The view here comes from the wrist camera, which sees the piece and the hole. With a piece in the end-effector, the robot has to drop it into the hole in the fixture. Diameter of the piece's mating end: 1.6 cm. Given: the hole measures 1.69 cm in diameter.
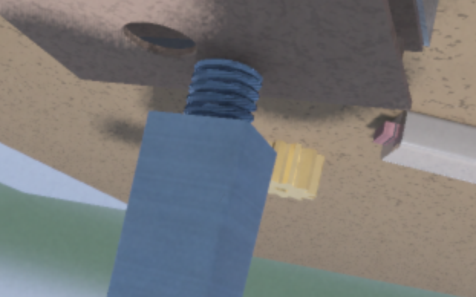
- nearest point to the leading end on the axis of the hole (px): (155,52)
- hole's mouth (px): (158,40)
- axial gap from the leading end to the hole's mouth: 2.8 mm
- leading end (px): (228,72)
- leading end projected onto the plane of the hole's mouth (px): (231,60)
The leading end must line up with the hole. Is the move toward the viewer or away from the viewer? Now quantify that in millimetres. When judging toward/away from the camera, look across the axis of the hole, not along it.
toward, 0.4 mm
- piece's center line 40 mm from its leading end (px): (187,247)
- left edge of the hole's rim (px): (122,31)
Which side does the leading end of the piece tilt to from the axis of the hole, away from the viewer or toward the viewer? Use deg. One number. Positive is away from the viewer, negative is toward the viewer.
-1
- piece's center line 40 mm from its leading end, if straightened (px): (184,246)
